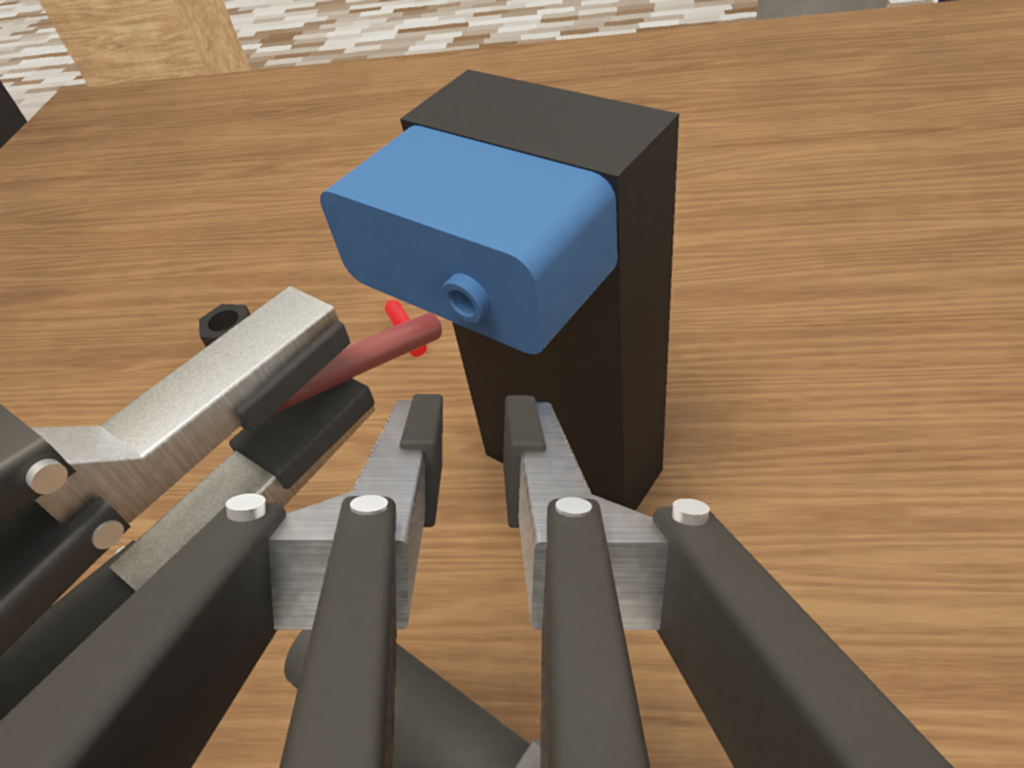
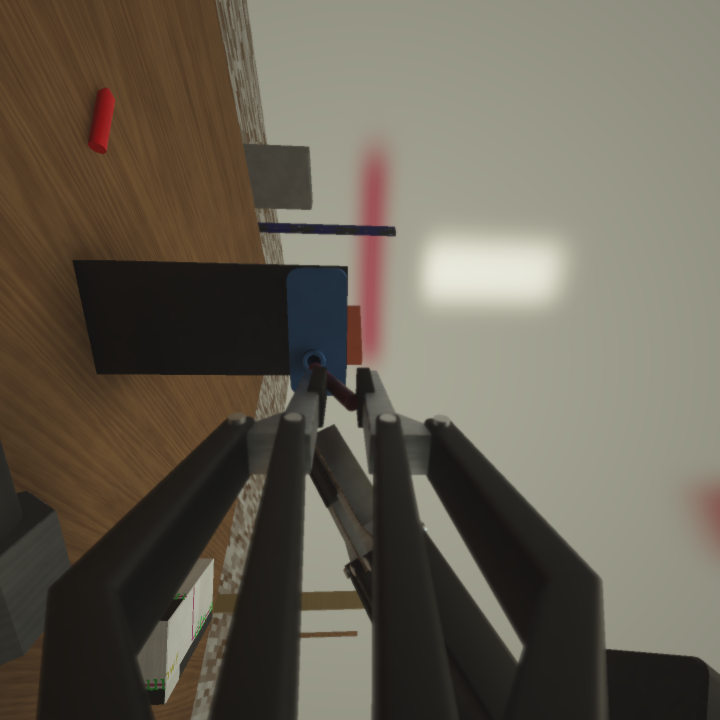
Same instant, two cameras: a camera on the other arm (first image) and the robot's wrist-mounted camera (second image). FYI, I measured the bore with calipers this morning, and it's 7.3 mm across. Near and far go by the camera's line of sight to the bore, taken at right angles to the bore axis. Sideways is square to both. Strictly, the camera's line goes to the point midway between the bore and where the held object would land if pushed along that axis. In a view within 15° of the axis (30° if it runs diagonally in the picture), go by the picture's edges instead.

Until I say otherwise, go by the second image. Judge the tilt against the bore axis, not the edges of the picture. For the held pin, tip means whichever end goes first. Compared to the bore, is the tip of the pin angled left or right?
Left.
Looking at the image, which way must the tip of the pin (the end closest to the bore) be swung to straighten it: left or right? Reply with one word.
right
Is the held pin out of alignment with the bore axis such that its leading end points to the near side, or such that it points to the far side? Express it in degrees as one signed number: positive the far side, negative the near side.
8.2
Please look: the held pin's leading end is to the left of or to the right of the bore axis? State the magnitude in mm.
right, 2 mm
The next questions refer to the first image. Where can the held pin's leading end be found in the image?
(432, 326)
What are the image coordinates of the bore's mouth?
(461, 303)
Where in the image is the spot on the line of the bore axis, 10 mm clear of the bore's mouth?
(435, 328)
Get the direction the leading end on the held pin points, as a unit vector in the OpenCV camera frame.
[0.61, -0.35, 0.71]
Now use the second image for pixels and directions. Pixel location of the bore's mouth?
(313, 362)
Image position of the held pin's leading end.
(314, 368)
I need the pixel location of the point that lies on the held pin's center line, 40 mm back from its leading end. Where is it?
(343, 394)
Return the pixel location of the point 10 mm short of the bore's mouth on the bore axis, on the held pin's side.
(311, 367)
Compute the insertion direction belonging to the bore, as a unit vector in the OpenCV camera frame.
[-0.05, -0.29, 0.96]
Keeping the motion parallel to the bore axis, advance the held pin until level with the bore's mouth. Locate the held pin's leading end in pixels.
(316, 362)
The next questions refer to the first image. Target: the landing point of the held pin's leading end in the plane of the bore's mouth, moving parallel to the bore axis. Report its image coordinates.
(460, 298)
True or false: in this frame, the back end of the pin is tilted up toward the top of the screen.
True
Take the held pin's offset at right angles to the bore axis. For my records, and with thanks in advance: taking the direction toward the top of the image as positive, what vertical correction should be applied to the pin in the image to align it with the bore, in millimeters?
-1 mm
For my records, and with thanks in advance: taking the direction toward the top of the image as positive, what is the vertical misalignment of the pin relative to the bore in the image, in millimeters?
+1 mm
